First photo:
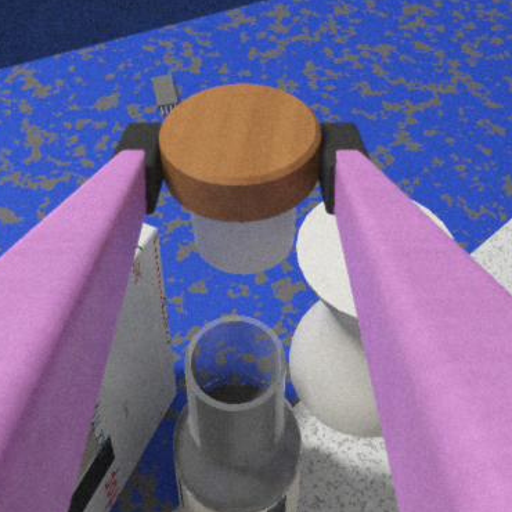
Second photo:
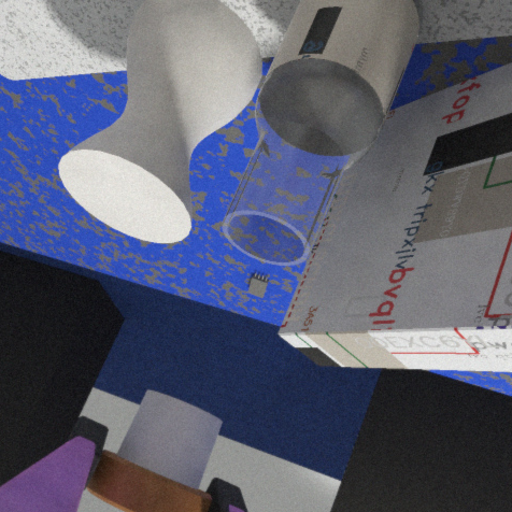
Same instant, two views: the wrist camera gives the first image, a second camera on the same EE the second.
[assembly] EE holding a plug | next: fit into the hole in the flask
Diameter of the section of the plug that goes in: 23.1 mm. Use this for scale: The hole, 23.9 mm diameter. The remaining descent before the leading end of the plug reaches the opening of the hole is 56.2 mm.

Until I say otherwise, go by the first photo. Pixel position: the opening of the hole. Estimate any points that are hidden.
(235, 360)

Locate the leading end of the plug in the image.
(244, 235)

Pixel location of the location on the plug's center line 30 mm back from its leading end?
(239, 126)

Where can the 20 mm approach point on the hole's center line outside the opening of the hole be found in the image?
(234, 317)

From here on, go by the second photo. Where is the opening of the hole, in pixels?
(265, 239)

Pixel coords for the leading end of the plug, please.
(184, 406)

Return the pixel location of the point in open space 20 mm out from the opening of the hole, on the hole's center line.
(239, 298)

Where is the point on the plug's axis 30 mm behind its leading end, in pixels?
(140, 511)

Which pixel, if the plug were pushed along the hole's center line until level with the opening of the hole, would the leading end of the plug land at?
(260, 230)

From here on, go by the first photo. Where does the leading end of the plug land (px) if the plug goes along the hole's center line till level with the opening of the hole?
(246, 373)

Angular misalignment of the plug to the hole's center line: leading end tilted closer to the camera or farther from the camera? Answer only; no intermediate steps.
Closer

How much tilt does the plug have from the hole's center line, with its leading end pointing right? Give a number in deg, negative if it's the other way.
+1

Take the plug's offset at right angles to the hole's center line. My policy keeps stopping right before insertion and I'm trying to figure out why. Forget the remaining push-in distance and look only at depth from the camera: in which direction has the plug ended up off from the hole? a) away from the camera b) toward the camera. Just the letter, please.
b

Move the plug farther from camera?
Yes

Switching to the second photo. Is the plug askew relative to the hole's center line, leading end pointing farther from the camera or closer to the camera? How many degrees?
Closer, 5°

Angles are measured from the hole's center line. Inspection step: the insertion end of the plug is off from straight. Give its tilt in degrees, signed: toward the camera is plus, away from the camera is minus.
5°
